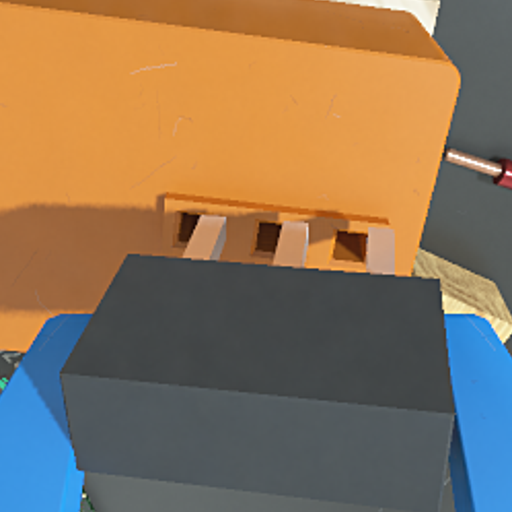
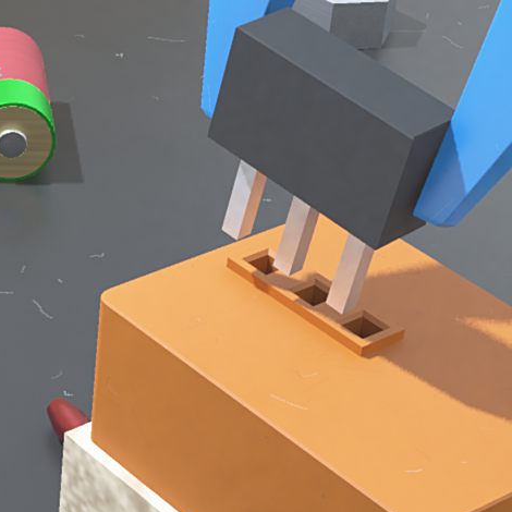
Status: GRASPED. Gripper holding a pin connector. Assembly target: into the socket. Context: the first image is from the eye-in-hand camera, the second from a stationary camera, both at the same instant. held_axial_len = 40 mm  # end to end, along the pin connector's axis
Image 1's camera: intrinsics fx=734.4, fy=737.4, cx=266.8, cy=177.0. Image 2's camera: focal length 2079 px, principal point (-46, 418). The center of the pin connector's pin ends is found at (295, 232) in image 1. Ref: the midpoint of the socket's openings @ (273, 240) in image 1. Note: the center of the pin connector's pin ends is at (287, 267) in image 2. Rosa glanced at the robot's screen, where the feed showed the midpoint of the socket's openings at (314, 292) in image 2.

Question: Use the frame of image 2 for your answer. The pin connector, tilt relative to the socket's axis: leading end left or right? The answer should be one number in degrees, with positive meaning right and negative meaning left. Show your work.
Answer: Leading end at (287, 267)
30 mm back along its center line: (332, 120)
If it were straight, that would be at (309, 109)
The difference has a component of 25.1 px right
At about 6.25 px/mm, that's 25.1 / 6.25 = 4.0 mm
Its back end leans asin(4.0 / 30) = 8° that way, so its leading end points left
So: -8
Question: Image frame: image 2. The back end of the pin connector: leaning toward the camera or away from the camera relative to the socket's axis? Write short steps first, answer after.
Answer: Leading end at (287, 267)
30 mm back along its center line: (332, 120)
If it were straight, that would be at (309, 109)
The difference has a component of 5.5 px toward the camera
At about 2.83 px/mm, that's 5.5 / 2.83 = 1.9 mm
Its back end leans asin(1.9 / 30) = 4° that way, so its leading end points away from the camera
So: Toward
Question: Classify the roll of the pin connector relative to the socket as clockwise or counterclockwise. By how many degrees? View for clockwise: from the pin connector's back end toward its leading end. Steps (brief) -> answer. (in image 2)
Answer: Across its leading end, its midline runs from (228, 226) to (348, 310)
Matched to the socket, that would run from (236, 223) to (341, 313)
So it's rolled about 8° counterclockwise
So: Counterclockwise, 8 degrees
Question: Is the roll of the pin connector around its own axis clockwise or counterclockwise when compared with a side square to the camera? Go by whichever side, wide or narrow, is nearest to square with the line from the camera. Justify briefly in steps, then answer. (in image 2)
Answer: Across its leading end, its midline runs from (228, 226) to (348, 310)
Square to the camera, that would run from (209, 244) to (366, 290)
So it's rolled about 31° clockwise
So: Clockwise
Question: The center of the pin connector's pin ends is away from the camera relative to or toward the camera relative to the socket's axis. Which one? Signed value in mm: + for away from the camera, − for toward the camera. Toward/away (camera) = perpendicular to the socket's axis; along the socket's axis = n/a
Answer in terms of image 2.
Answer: -1.8
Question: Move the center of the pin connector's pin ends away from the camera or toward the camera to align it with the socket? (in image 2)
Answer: Away
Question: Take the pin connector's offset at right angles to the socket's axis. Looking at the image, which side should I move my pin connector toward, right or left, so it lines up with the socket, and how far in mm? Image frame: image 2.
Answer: Right, 5.1 mm
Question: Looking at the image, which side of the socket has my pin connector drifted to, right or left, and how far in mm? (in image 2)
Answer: Left, 5.1 mm
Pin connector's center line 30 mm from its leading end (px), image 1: (265, 377)
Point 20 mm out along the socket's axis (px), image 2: (329, 190)
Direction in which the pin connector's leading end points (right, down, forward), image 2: [-0.14, 0.75, 0.65]
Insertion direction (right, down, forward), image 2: [-0.02, 0.81, 0.59]
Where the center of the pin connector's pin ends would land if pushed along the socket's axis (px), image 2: (283, 293)
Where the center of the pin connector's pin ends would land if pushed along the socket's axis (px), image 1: (294, 215)
